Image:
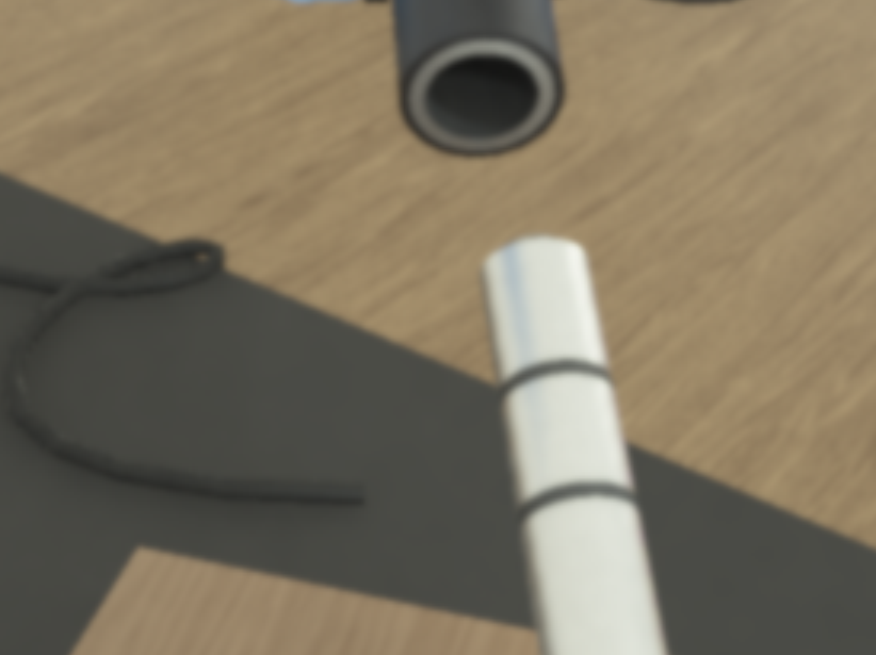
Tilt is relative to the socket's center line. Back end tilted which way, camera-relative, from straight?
Away from the camera.
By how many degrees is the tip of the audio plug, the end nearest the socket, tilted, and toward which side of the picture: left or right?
2° to the left
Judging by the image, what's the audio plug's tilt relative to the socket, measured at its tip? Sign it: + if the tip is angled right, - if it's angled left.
-2°
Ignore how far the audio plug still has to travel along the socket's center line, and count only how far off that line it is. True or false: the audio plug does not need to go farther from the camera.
True
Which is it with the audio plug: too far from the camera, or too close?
Too far from the camera, 5 mm.
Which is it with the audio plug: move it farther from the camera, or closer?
Move it closer to the camera, 5 mm.
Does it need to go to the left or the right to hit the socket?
left
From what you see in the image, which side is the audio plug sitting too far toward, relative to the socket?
The right
